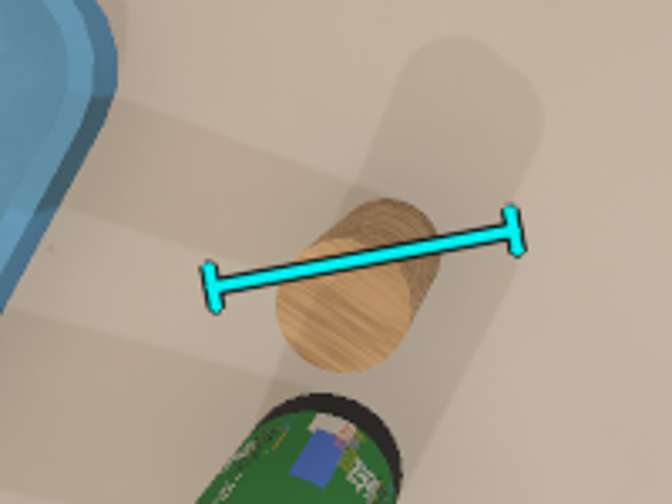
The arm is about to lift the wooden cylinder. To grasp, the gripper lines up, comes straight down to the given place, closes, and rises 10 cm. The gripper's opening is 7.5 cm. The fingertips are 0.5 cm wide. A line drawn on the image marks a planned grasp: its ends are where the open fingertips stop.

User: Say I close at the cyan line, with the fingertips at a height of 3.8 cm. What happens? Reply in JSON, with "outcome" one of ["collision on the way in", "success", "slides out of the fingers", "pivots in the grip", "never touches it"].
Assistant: {"outcome": "success"}
